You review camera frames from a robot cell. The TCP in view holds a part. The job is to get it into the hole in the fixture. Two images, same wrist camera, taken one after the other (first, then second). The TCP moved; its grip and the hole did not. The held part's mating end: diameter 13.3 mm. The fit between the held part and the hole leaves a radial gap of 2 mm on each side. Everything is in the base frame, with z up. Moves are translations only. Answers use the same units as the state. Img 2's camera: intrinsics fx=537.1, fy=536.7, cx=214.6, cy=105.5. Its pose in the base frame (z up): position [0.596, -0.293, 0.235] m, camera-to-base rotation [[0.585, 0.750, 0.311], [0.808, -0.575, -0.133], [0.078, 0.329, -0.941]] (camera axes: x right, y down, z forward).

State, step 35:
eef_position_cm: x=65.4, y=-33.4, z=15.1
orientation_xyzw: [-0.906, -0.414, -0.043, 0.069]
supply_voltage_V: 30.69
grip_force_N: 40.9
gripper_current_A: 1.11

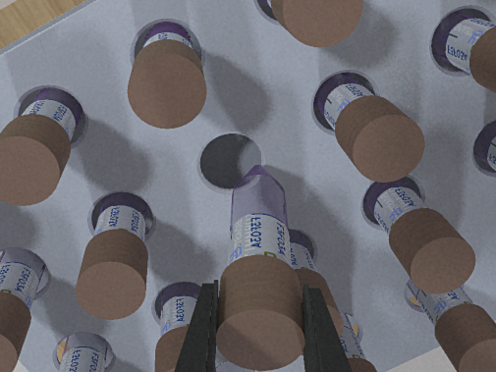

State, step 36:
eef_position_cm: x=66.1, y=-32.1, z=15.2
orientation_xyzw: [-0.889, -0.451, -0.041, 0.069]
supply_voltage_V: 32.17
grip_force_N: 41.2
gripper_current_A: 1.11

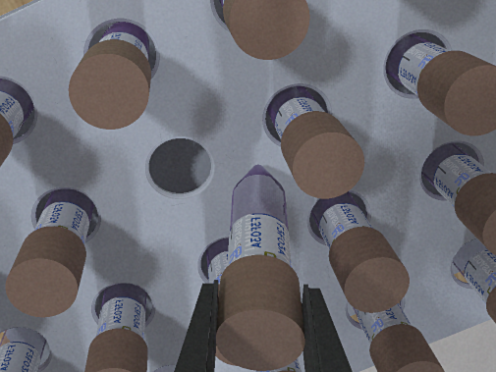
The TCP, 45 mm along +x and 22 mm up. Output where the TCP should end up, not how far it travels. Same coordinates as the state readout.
x=70.6, y=-32.1, z=17.4

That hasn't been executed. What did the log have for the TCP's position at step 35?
x=65.4, y=-33.4, z=15.1
